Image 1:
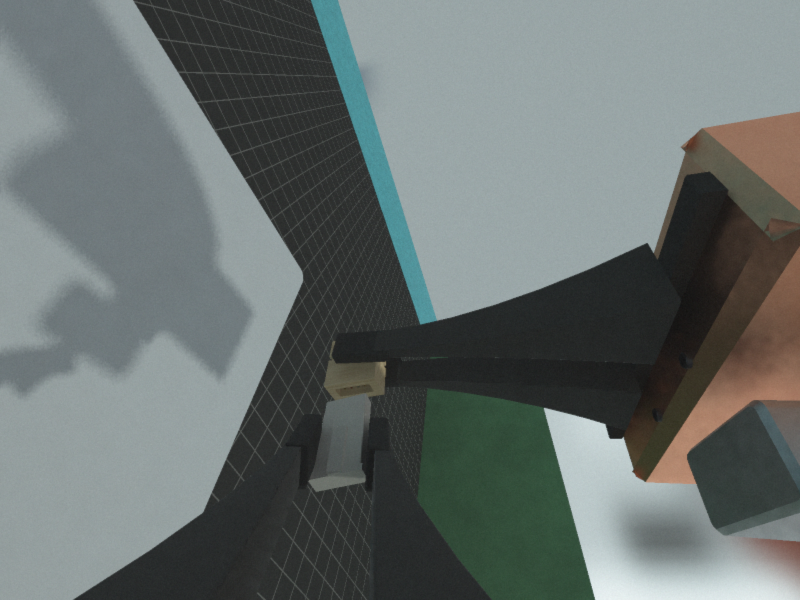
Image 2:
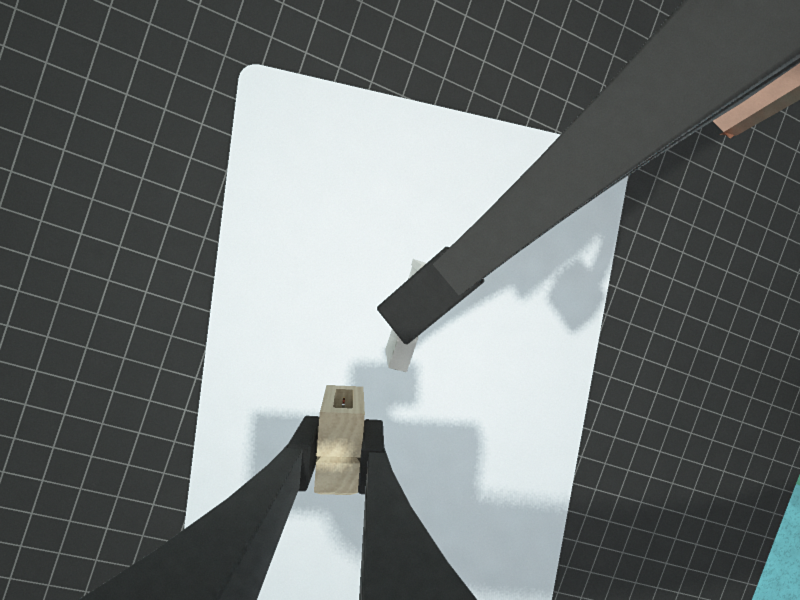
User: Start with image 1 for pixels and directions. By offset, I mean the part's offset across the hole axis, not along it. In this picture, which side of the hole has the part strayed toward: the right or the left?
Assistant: It has strayed toward the left.
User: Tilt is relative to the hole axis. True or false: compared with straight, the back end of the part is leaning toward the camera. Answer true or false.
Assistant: true
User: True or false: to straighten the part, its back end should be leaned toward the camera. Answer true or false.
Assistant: false
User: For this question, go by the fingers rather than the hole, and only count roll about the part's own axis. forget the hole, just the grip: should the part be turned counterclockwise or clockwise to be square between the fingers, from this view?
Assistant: clockwise
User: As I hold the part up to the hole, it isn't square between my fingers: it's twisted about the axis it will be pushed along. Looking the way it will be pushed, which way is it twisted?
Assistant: Counterclockwise
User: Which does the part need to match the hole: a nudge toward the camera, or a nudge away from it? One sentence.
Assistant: It needs a nudge away from the camera.
